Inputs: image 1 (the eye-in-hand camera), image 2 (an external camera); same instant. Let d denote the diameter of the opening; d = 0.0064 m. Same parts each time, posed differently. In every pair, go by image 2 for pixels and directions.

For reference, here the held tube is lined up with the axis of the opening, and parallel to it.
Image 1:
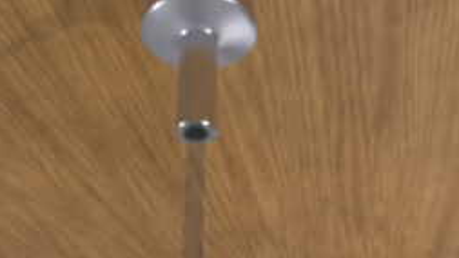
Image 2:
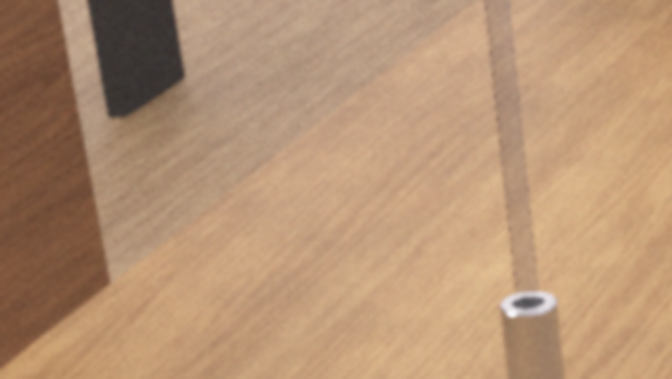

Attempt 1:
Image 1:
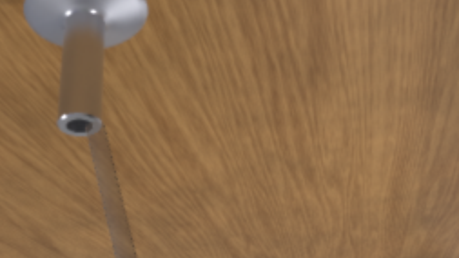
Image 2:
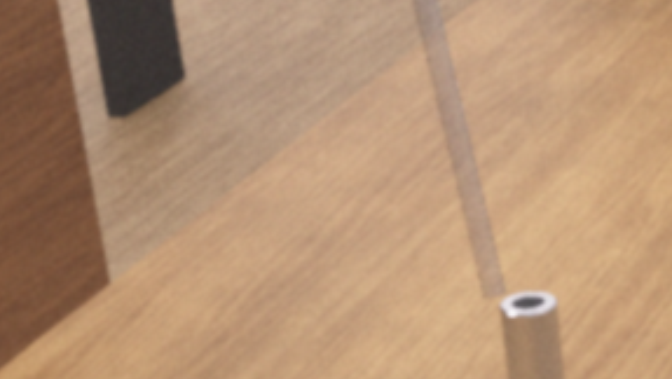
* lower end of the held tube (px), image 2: (494, 294)
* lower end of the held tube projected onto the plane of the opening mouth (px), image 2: (496, 307)
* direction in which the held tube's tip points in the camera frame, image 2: [0.25, 0.95, 0.18]

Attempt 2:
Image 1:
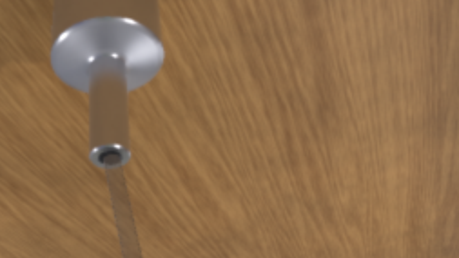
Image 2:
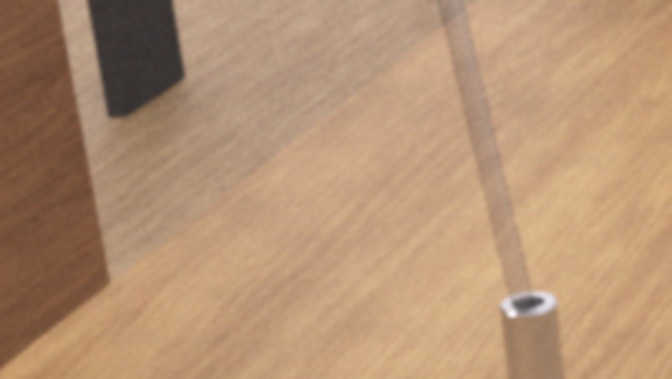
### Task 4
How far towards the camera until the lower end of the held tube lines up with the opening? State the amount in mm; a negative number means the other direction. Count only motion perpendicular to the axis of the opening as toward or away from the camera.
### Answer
-0.5
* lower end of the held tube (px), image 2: (521, 298)
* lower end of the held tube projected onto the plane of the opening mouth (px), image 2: (522, 304)
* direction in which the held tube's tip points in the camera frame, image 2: [0.27, 0.92, 0.29]

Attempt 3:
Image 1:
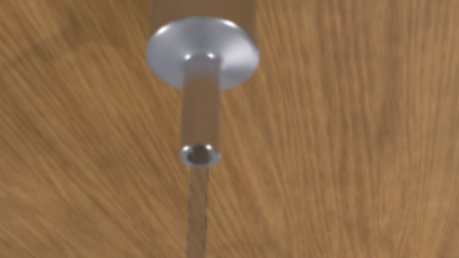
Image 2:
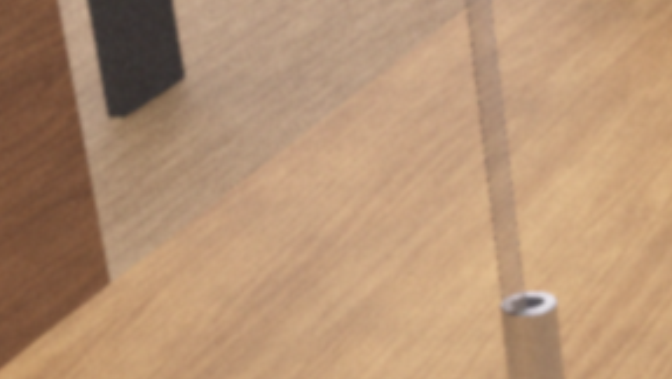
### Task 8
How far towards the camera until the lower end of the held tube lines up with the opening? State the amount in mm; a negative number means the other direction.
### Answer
-2.7
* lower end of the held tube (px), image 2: (514, 308)
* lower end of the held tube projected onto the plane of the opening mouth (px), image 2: (515, 309)
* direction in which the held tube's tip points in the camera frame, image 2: [0.17, 0.90, 0.41]

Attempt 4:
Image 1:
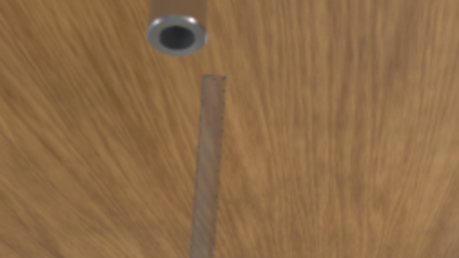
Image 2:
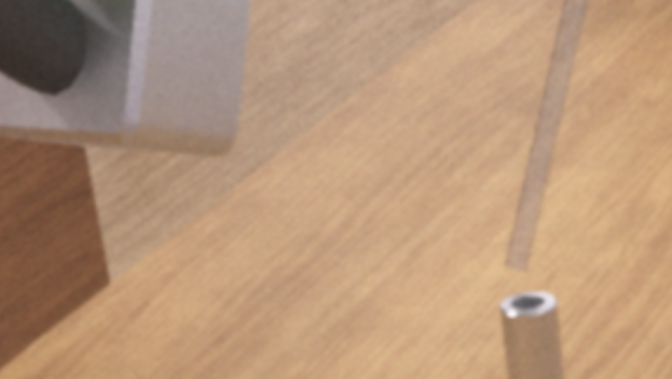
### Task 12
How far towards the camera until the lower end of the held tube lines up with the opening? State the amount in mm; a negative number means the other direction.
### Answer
9.3
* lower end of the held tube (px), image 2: (515, 269)
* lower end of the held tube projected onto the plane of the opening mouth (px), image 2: (517, 284)
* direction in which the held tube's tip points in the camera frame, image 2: [-0.21, 0.98, 0.04]
